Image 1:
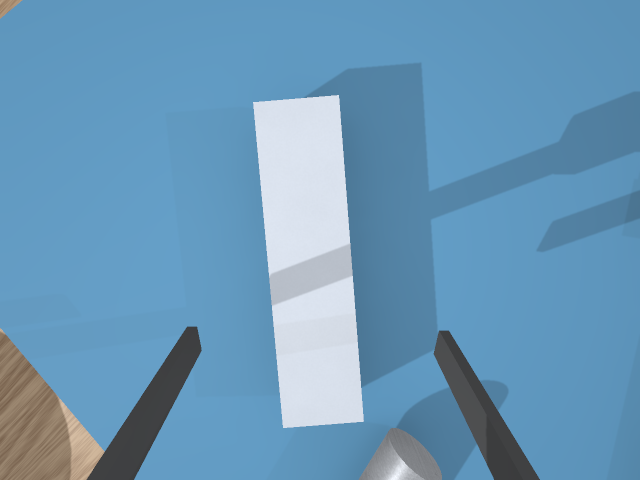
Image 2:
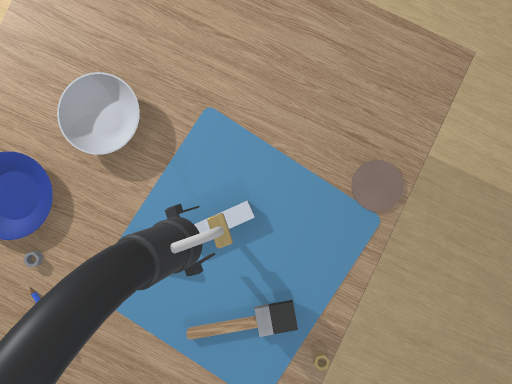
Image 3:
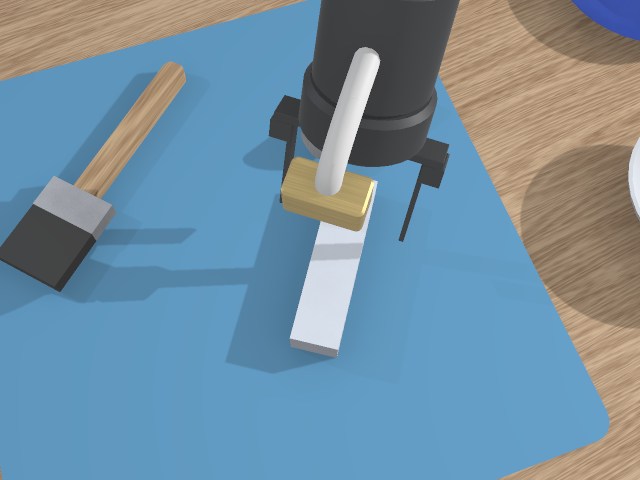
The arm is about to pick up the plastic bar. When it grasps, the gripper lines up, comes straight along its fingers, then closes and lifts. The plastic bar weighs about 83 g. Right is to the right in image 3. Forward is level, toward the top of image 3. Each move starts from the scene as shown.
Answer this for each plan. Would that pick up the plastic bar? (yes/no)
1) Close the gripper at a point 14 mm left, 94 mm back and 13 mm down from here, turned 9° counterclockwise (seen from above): no
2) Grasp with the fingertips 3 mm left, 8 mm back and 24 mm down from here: yes
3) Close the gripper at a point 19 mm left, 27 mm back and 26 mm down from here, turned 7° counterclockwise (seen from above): yes
